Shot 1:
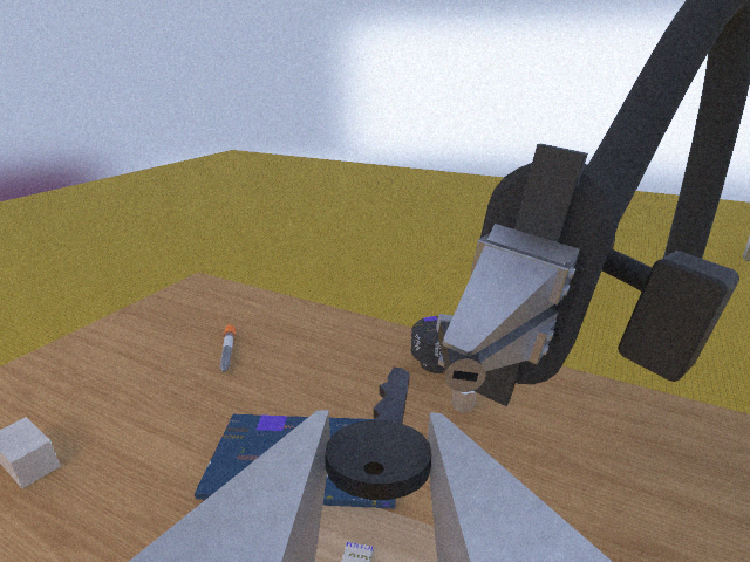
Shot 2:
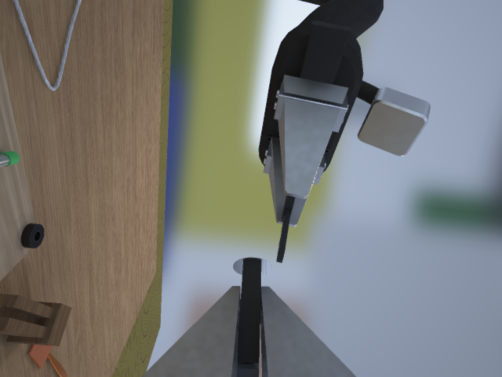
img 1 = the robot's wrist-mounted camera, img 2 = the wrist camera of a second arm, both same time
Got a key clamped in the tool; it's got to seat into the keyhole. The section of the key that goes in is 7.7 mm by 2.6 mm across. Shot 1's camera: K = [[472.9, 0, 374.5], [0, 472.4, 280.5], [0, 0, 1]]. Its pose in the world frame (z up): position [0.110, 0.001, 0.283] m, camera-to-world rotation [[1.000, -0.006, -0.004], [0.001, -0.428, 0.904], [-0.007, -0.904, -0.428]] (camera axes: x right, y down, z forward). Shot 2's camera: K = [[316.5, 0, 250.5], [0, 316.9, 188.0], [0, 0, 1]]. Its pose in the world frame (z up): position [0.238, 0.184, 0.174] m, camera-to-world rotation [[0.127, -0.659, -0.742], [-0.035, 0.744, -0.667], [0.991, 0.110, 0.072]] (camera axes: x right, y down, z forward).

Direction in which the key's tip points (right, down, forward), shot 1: [0.14, -0.25, 0.96]
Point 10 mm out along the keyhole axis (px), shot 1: (470, 394)
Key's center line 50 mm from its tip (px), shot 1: (371, 484)
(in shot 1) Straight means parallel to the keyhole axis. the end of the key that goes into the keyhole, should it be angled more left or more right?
left
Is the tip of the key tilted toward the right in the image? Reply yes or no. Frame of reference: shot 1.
yes
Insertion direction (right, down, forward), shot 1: [0.02, -0.42, 0.91]
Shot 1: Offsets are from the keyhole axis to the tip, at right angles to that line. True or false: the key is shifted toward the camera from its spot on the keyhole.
True
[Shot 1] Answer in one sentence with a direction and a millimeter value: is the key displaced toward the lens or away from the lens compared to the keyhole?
It is displaced 18 mm toward the lens.
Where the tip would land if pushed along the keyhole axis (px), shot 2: (280, 300)
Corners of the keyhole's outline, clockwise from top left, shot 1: (454, 370), (478, 373), (476, 381), (452, 378)
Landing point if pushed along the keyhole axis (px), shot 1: (395, 339)
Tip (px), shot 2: (279, 260)
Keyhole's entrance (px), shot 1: (465, 375)
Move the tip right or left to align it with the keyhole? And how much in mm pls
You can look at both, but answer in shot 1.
Right, 21 mm
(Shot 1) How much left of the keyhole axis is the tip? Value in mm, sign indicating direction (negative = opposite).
21
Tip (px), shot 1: (397, 371)
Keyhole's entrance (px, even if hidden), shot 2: (252, 267)
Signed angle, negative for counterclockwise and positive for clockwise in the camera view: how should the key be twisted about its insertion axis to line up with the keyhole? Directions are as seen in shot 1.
8°
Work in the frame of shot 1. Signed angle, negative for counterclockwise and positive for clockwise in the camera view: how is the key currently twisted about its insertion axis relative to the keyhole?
-8°
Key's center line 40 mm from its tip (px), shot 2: (289, 202)
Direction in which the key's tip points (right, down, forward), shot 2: [-0.20, 0.61, -0.76]
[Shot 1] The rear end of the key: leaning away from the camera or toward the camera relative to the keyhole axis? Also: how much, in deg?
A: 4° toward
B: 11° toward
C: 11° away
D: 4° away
B
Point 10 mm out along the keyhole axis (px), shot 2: (253, 243)
